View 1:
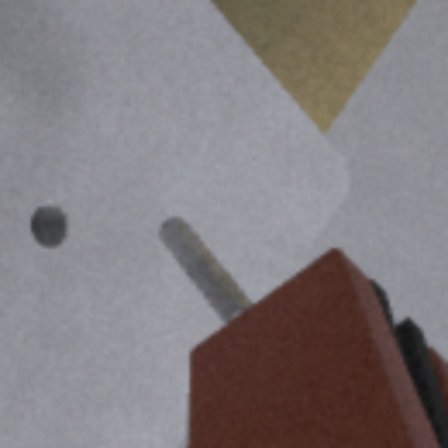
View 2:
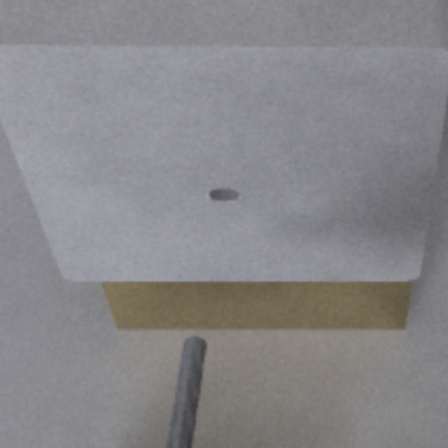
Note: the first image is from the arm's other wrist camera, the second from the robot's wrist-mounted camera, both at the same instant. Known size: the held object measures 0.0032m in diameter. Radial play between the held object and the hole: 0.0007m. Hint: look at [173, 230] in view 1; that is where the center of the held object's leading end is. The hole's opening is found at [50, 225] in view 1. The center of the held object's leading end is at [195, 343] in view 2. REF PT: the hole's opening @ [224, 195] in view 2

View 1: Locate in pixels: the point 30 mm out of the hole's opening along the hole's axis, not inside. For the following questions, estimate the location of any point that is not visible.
[218, 209]
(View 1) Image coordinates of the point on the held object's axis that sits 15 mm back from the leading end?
[214, 283]
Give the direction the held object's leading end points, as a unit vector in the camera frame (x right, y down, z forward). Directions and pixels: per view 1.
[-0.25, -0.23, 0.94]
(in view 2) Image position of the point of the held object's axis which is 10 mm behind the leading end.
[185, 404]
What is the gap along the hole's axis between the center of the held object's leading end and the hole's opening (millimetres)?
20
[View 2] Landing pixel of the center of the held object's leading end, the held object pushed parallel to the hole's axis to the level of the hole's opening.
[208, 195]
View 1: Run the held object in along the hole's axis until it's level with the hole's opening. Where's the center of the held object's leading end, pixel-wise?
[64, 240]
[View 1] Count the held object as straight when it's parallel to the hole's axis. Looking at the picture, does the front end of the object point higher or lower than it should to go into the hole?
higher
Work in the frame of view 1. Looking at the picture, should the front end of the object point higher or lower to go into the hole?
lower
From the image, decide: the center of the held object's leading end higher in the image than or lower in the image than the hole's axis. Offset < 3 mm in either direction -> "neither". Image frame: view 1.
neither
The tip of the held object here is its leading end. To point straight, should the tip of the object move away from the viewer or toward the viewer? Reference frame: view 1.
toward
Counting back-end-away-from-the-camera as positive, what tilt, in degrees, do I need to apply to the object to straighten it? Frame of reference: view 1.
22 degrees
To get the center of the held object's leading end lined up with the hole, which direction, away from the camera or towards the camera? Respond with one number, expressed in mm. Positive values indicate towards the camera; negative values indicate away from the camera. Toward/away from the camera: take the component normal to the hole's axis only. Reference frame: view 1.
2
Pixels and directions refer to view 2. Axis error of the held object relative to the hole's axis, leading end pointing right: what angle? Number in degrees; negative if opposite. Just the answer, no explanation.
3
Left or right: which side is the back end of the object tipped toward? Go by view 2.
Left
